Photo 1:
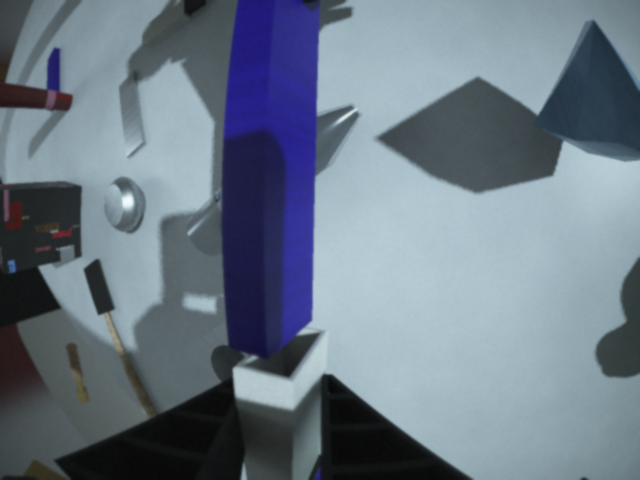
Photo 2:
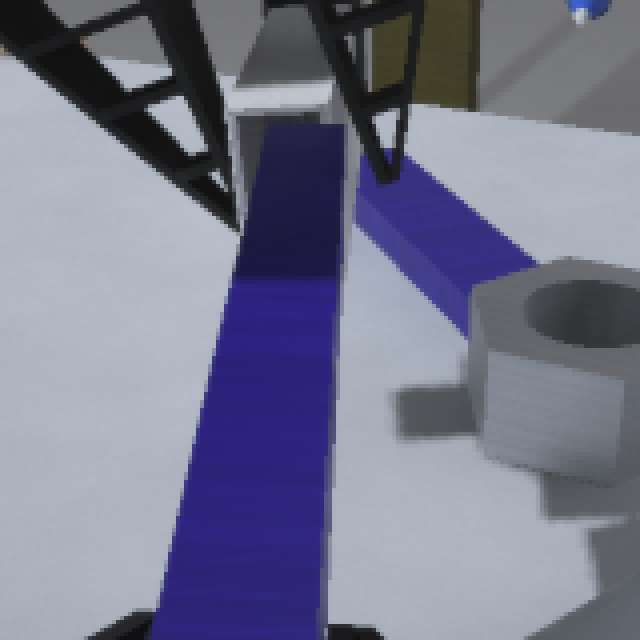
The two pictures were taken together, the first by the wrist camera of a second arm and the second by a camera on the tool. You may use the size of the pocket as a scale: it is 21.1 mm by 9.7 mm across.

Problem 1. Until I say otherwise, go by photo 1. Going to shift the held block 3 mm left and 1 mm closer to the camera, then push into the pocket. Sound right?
Not yet. That move goes the wrong way. Twist the held block 6° counterclockwise, as seen from its rear end. Shift the held block 3 mm right and 1 mm closer to the camera. Then slide it straight in.
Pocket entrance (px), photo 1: (286,347)
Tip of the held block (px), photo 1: (274,333)
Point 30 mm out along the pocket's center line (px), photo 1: (290,203)
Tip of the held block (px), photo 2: (306,203)
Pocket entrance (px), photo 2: (286,197)
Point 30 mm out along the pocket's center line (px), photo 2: (255,321)
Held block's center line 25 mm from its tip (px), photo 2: (293,306)
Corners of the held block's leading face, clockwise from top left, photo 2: (268,121), (346,123), (342,282), (268,279)
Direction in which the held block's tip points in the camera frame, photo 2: [-0.02, -0.30, 0.95]
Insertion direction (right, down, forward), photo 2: [0.01, -0.30, 0.95]
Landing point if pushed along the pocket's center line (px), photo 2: (308,194)
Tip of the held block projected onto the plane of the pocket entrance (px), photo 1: (274,345)
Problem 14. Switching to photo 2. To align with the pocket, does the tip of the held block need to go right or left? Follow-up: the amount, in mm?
2 mm left
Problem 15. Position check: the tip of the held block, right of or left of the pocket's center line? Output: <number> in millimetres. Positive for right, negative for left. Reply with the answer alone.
2
